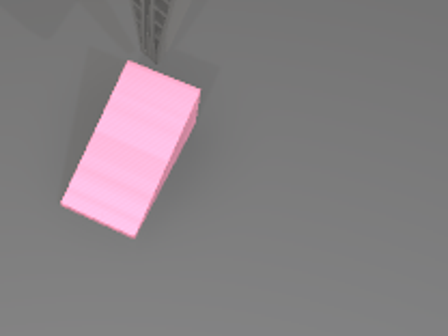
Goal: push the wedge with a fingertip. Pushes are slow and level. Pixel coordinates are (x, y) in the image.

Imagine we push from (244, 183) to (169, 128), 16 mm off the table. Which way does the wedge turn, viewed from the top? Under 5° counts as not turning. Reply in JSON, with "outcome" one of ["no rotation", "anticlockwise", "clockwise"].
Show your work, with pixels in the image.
In the image, it goes mostly left.
The center of mass is at (139, 136). Projected to the push's height, it's at (140, 131).
The push's line passes above the center of mass.
Pushing left, above the center of mass, turns it counterclockwise.
Answer: {"outcome": "anticlockwise"}
